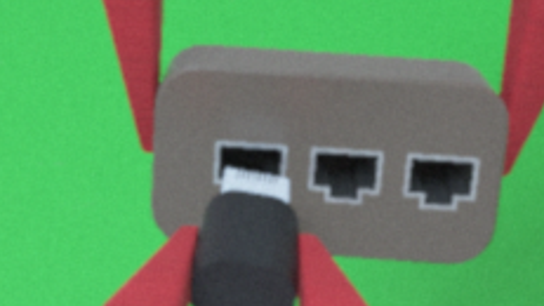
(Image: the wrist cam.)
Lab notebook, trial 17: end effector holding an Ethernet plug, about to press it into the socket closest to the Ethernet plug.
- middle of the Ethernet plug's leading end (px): (254,189)
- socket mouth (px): (250,164)
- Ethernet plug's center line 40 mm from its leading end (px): (243,296)
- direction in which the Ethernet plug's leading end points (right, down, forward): [0.06, -0.22, 0.97]
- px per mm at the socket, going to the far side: 4.9
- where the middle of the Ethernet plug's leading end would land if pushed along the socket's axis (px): (254,171)
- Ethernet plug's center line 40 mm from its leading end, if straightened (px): (251,298)
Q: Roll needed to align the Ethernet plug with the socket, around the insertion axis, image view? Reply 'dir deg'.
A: ccw 6
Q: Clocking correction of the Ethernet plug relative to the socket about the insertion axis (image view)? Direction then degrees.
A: CCW 6 deg
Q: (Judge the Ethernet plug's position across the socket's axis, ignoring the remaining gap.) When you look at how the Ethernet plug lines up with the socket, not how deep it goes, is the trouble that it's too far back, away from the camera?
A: Yes
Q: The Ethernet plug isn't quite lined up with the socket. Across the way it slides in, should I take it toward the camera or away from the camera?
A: toward
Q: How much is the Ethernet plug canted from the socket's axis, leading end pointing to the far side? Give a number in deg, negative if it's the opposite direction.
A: 0
